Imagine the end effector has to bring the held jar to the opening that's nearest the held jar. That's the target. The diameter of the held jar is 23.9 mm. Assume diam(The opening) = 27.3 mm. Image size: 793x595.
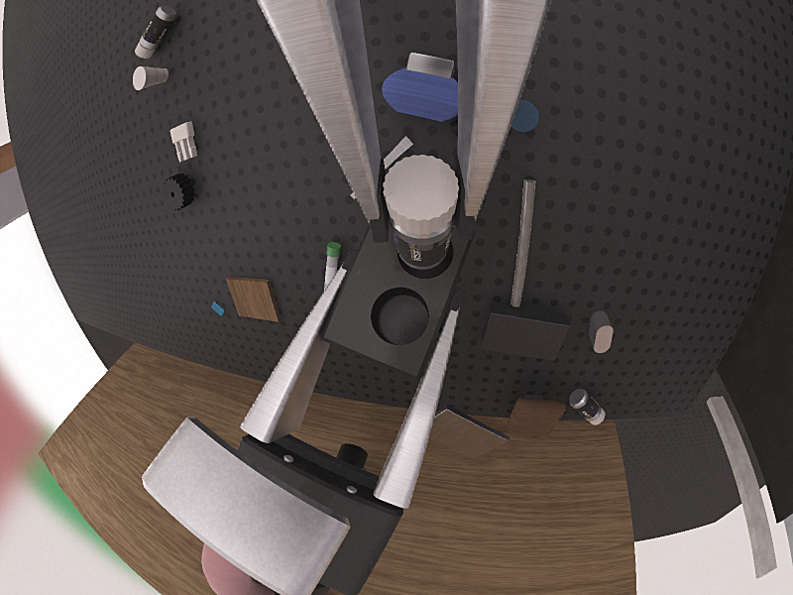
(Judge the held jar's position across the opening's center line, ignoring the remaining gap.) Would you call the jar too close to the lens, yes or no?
No
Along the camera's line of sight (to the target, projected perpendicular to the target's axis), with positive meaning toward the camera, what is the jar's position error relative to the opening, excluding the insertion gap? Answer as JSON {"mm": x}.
{"mm": -1.2}
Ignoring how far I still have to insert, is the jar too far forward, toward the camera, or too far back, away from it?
It's too far back.
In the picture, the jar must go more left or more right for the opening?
More right
